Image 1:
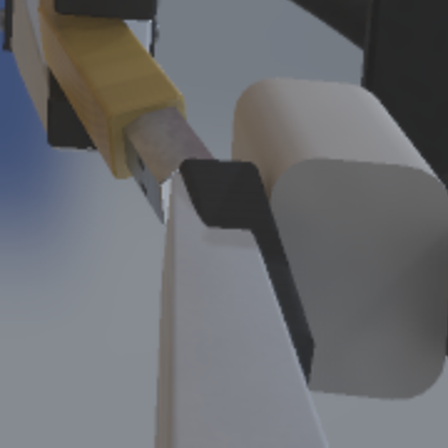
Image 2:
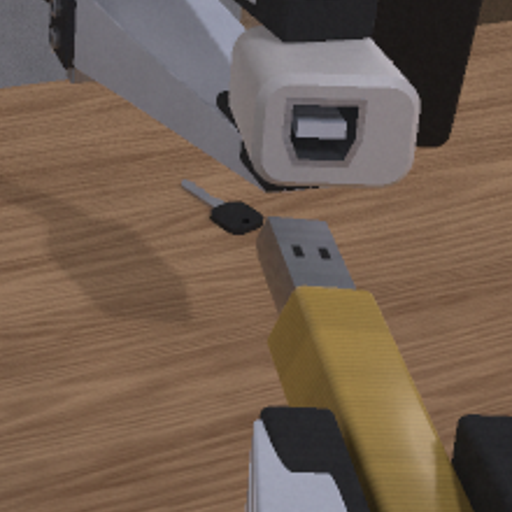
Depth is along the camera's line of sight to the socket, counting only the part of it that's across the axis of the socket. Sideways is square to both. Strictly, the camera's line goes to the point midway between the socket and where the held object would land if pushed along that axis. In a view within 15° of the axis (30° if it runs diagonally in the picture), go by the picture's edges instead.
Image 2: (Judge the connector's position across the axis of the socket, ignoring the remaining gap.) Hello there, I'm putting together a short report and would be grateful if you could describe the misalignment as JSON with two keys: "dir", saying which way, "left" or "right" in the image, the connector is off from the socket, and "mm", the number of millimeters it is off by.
{"dir": "left", "mm": 10}

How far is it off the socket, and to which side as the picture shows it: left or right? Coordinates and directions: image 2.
10 mm to the left

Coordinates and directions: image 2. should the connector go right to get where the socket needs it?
yes

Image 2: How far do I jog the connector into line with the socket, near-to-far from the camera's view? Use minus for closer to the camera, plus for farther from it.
-8 mm

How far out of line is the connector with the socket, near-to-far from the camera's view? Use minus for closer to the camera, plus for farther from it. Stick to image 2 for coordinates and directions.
+8 mm

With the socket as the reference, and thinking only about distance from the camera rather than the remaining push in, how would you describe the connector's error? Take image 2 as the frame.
Further from the camera than the target

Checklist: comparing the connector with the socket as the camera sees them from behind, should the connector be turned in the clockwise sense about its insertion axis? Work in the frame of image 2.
No

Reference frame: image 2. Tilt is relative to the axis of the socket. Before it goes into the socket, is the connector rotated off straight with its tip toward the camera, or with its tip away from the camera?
It's rotated with its tip toward the camera.

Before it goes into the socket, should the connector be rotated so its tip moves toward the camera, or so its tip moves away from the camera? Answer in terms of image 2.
It should be rotated so its tip moves away from the camera.
